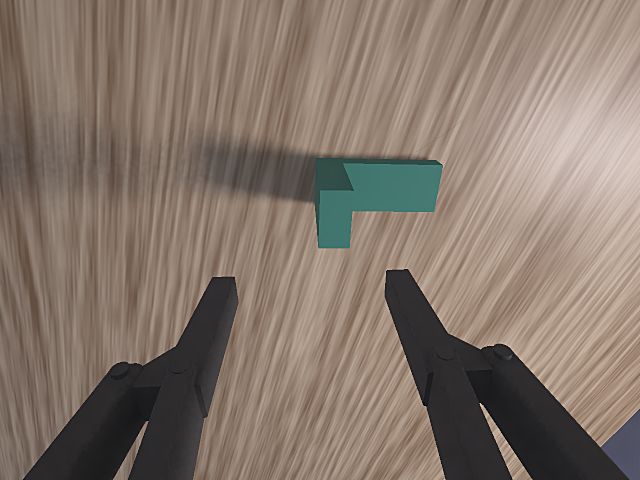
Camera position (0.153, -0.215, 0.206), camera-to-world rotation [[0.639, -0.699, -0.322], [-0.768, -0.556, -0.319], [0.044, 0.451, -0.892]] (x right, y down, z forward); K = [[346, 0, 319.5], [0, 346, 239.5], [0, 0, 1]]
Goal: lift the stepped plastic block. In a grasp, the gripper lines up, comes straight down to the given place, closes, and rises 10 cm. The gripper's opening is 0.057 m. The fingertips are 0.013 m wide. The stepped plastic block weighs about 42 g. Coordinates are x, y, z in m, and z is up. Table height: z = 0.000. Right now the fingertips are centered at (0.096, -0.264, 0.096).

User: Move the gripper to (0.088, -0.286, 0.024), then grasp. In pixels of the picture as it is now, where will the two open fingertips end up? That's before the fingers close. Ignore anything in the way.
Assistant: (280, 246) and (375, 242)

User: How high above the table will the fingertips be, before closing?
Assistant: 0.024 m

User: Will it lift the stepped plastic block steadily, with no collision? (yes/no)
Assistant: no

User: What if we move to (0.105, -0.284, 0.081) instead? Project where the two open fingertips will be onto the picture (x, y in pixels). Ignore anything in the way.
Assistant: (294, 279) and (425, 273)

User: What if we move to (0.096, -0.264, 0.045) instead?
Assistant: (253, 232) and (364, 228)

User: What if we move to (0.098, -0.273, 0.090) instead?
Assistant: (260, 289) and (401, 283)

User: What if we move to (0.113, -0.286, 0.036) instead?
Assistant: (306, 226) and (411, 222)
